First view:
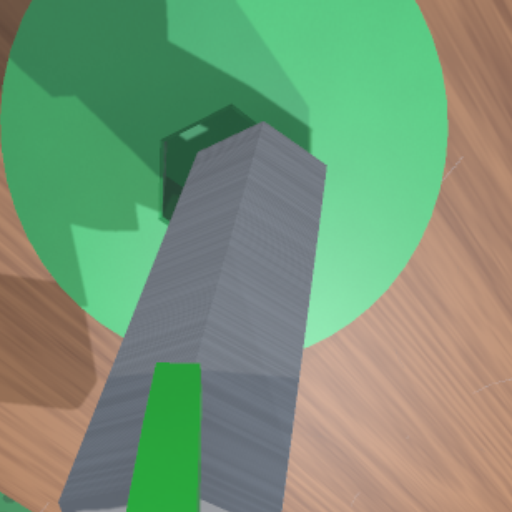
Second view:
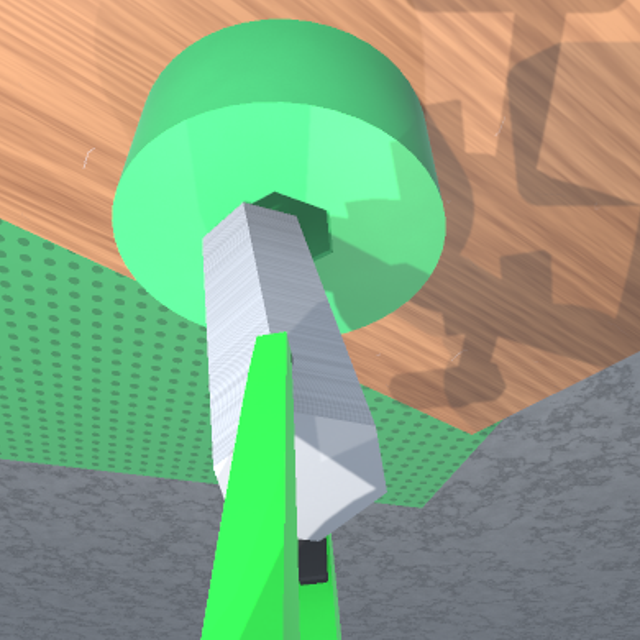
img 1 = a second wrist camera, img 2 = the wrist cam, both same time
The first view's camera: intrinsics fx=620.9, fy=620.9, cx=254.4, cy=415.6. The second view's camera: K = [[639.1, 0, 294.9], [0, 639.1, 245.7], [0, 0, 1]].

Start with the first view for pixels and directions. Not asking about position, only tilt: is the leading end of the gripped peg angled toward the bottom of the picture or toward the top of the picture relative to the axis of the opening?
Up
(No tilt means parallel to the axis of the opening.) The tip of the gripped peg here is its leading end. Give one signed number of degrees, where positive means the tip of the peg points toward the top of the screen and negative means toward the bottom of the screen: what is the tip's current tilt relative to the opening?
16
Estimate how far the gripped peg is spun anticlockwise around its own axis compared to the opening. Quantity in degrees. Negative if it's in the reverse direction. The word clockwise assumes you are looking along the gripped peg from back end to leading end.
4
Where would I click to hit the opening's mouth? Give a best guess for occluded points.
(225, 186)
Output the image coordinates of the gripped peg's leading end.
(260, 193)
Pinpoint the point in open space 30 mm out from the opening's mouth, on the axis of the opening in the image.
(232, 220)
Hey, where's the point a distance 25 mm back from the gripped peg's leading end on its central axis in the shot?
(246, 250)
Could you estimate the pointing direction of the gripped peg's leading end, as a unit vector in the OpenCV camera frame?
[0.14, -0.76, 0.63]
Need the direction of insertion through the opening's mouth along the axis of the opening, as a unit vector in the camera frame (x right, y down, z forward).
[-0.10, -0.56, 0.82]
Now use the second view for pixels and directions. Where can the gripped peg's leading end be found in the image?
(255, 251)
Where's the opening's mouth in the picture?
(281, 235)
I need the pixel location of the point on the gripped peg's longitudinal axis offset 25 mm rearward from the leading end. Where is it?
(262, 287)
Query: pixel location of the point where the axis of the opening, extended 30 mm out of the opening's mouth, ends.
(277, 301)
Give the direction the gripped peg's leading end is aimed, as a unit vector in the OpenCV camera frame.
[-0.15, -0.44, 0.88]
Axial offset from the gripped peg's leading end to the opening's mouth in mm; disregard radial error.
6.5 mm
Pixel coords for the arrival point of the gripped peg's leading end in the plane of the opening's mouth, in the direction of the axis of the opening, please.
(256, 238)
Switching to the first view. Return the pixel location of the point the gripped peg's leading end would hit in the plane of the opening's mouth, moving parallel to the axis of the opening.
(258, 186)
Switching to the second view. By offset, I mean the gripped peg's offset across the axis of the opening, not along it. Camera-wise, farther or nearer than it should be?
Farther
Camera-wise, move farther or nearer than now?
Nearer
